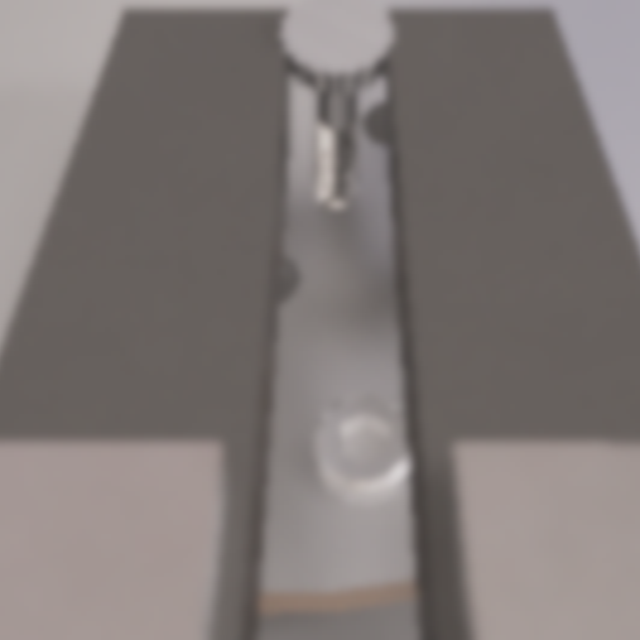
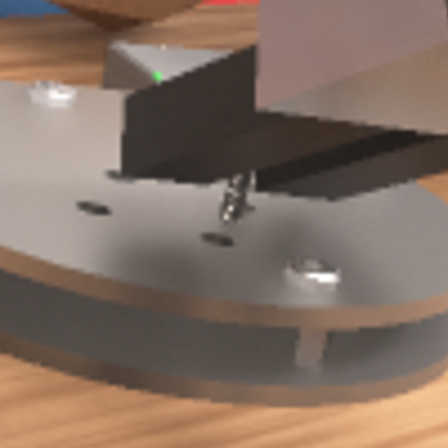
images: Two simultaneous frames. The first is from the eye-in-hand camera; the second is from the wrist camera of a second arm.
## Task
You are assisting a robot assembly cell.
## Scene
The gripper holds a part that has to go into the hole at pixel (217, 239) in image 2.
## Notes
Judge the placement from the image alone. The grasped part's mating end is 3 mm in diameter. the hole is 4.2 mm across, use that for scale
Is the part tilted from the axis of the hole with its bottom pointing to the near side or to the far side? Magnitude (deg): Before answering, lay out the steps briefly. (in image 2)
If it were straight, the part would be seen about 73° from end-on
It's seen about 76° from end-on
Its top leans 76 - 73 = 3° to the far side, so its bottom points to the near side
Answer: Near side, 3°

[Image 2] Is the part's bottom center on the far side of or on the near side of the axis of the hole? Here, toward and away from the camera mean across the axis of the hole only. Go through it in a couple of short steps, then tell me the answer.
Image 2: bottom at (230, 219), hole at (217, 239)
Image 1: bottom at (337, 191), hole at (267, 279)
Let g be the gap along the axis, d the offset away from image 2's camera, and s the offset to the right in image 2
s ≈ 1.0 mm
In image 2 it looks 2.7 mm out along the axis: 0.95 g + 0.31 d = 2.7
In image 1 it looks 5.5 mm across the axis (right is positive): 0.59 d + 0.81 s = 5.5
Solving: g = 0.2 mm, d = 7.9 mm
Answer: Far side
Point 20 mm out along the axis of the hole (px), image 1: (241, 83)
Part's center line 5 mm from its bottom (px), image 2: (239, 179)
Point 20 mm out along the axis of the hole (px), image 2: (252, 75)
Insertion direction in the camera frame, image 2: [-0.19, 0.91, 0.38]
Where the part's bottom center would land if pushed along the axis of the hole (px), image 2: (229, 221)
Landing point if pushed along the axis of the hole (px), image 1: (337, 193)
